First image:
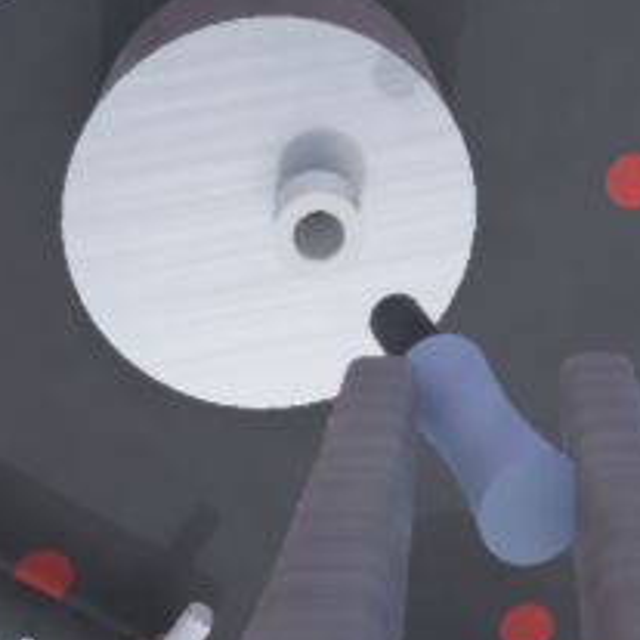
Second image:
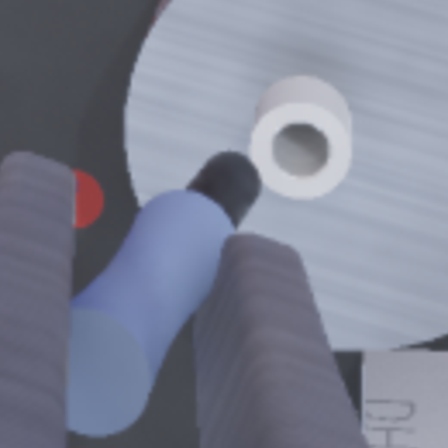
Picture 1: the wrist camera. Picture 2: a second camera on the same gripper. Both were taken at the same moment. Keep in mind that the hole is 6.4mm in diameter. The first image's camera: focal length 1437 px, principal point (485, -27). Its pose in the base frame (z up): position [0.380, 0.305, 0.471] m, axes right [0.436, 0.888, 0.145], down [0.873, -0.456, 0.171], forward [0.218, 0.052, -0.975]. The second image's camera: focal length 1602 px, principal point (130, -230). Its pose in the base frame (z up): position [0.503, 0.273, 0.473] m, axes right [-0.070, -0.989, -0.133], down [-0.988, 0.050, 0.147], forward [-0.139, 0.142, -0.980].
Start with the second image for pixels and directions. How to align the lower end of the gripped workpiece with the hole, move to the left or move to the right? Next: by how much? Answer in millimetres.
right, 7 mm
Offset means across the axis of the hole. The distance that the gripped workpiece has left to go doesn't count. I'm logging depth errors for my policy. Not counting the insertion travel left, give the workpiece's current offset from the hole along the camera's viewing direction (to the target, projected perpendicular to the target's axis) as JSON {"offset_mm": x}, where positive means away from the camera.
{"offset_mm": -4}
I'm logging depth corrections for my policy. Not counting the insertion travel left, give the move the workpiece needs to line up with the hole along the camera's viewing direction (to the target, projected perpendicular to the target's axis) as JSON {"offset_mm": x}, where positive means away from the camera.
{"offset_mm": 4}
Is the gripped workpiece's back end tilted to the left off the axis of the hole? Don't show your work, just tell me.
yes
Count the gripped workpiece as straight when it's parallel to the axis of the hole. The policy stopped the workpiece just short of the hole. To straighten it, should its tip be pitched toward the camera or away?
Its tip should be pitched toward the camera.
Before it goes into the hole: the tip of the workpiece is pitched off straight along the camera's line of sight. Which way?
Away from the lens
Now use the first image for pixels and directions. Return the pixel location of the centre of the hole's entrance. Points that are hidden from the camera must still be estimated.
(319, 236)
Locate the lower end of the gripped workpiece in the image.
(394, 318)
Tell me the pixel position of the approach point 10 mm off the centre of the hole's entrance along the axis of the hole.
(321, 267)
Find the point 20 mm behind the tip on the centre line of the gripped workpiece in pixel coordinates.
(451, 395)
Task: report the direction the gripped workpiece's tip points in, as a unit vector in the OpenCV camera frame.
[-0.33, -0.14, 0.93]
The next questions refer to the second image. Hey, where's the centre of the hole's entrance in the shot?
(300, 150)
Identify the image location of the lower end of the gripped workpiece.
(232, 179)
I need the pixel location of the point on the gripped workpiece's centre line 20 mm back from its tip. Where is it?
(173, 257)
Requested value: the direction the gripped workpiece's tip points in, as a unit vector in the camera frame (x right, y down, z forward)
[0.31, -0.09, 0.95]
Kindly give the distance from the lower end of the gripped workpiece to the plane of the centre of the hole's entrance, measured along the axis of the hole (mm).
20 mm
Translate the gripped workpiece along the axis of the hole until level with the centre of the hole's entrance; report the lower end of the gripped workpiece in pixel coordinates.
(245, 106)
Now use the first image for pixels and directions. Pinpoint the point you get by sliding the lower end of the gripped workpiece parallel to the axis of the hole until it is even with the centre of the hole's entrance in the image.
(380, 250)
